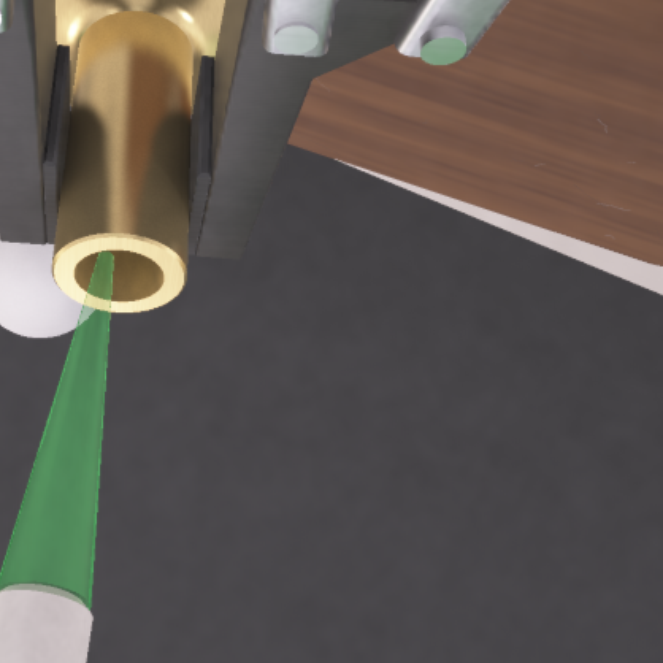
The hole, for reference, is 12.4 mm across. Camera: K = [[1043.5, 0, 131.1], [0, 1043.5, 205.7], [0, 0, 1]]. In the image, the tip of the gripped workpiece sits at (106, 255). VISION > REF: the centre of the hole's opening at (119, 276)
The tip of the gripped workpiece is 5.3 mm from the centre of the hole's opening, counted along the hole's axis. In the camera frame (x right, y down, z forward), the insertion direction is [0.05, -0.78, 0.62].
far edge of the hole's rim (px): (116, 301)
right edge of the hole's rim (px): (164, 280)
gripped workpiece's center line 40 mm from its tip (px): (48, 571)
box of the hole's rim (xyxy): [74, 249, 164, 301]
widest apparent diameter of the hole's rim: 91 px
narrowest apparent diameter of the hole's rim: 52 px
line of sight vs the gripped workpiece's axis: 53 degrees
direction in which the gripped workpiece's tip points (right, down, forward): [0.13, -0.75, 0.64]
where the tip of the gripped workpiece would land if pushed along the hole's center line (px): (109, 221)
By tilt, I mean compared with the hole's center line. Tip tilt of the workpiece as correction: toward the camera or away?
As correction, the tip should be tilted 2° toward the camera.
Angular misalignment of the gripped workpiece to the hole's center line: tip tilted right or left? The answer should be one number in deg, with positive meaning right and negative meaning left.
4
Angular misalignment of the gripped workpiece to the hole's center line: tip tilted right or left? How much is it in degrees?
right, 4 degrees
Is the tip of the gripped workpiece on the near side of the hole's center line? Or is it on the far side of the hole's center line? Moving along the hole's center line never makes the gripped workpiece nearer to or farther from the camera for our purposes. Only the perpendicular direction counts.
near side
